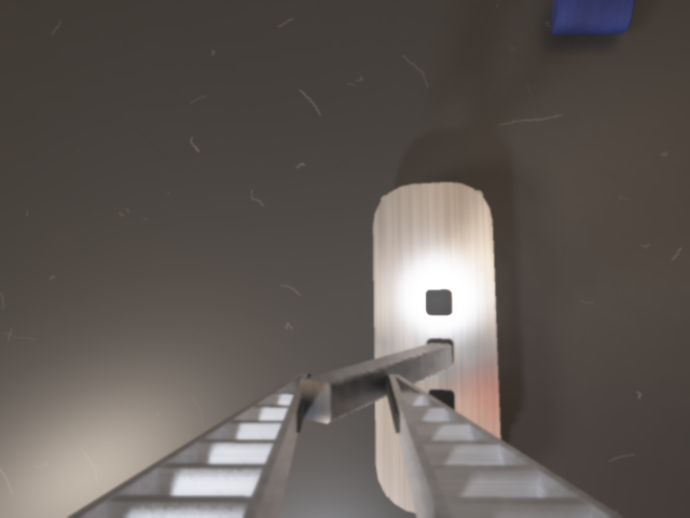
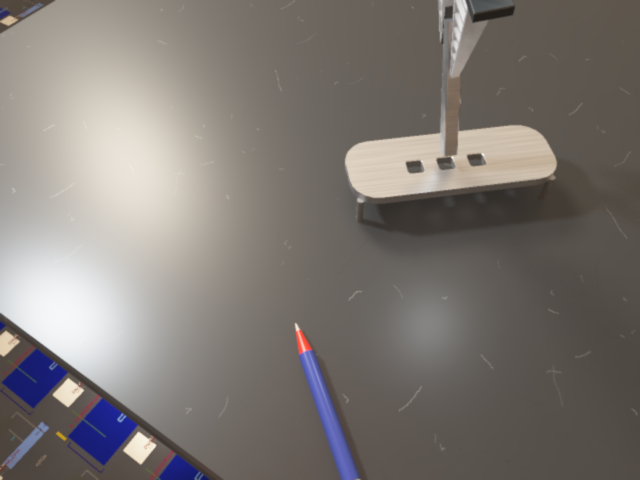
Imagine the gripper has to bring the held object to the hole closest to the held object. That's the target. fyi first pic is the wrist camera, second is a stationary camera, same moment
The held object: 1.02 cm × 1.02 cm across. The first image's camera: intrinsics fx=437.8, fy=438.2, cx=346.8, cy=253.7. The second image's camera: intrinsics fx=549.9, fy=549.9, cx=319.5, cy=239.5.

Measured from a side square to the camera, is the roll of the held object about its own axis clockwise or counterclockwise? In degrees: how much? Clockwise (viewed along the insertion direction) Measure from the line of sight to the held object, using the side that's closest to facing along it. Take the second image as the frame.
19° counterclockwise

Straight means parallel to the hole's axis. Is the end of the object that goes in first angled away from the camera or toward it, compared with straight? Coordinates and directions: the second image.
toward

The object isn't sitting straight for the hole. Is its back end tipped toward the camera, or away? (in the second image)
Away

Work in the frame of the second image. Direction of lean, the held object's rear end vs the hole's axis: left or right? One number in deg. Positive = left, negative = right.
10
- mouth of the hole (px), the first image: (440, 352)
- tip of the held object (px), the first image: (440, 355)
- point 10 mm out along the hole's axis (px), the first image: (440, 355)
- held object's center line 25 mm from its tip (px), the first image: (415, 364)
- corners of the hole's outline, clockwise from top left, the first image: (426, 339), (453, 339), (453, 365), (427, 365)
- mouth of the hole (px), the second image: (446, 162)
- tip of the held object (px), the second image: (448, 152)
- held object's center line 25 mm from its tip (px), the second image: (450, 118)
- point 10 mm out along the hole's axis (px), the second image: (448, 152)
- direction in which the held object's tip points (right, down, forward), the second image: [0.09, 0.84, 0.54]
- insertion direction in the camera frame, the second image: [0.01, 0.59, 0.81]
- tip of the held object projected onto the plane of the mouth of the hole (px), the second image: (446, 163)
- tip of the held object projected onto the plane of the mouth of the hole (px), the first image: (440, 352)
